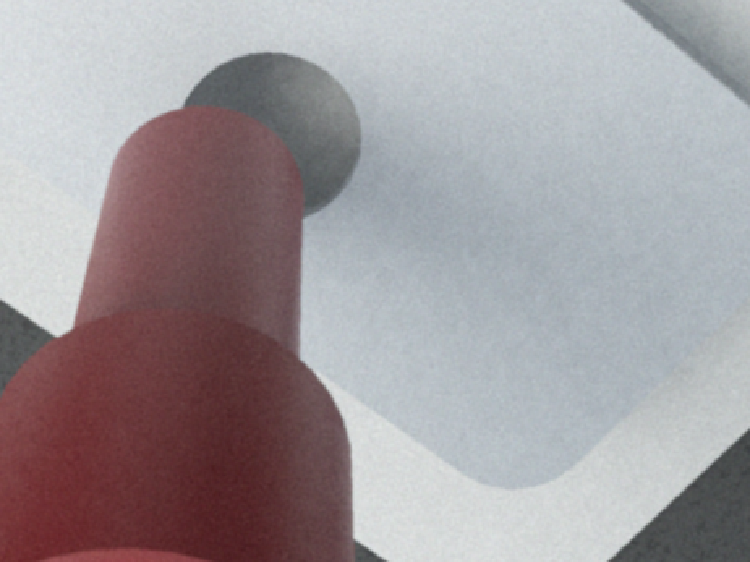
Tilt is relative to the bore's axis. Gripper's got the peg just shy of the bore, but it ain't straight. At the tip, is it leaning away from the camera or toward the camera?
Toward

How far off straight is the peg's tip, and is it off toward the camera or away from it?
3°, toward the camera

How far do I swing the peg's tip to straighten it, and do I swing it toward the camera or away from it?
3°, away from the camera

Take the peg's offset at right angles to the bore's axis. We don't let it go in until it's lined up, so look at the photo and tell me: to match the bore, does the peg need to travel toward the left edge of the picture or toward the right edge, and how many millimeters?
Toward the right edge, 7.6 mm

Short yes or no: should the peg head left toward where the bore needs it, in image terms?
No
